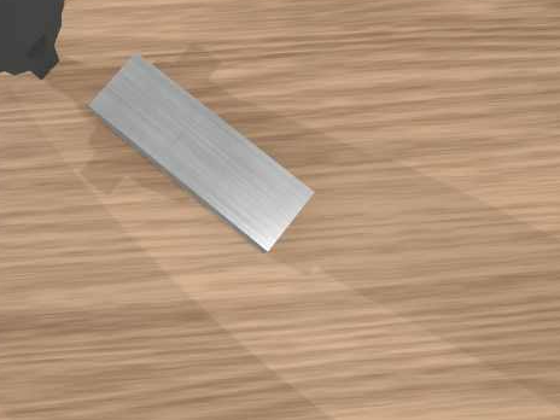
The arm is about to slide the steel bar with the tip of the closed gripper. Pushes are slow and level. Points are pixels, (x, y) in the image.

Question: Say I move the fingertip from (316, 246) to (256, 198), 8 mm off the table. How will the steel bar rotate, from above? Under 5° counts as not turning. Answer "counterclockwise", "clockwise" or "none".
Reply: none
